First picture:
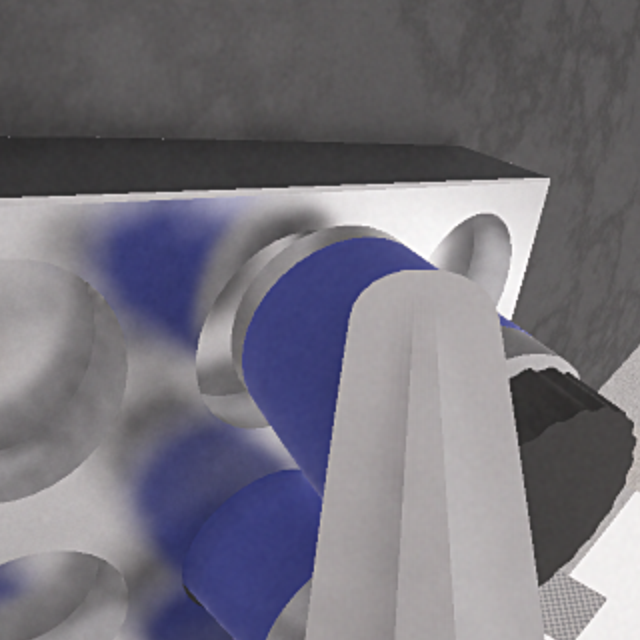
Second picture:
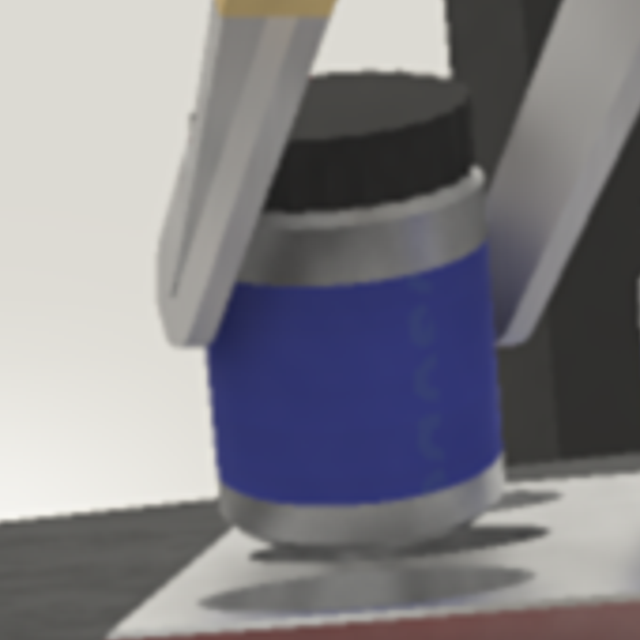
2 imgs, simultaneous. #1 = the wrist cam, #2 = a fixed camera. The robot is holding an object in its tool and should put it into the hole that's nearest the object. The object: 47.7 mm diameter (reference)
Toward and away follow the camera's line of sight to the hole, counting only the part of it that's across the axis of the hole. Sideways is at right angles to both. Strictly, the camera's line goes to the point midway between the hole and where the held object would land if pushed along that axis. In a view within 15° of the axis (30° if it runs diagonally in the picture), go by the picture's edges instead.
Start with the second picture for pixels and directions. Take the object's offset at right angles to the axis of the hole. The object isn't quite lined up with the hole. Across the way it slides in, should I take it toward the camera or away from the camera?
toward

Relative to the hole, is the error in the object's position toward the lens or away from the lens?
Away from the lens

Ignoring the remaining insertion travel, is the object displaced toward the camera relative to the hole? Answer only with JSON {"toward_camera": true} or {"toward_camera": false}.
{"toward_camera": false}

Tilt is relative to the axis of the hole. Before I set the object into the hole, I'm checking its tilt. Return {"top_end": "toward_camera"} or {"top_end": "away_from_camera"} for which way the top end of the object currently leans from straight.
{"top_end": "toward_camera"}

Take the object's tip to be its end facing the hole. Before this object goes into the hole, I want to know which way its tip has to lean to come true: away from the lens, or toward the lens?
Toward the lens

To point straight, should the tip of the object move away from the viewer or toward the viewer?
toward

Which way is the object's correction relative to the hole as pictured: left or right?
Right
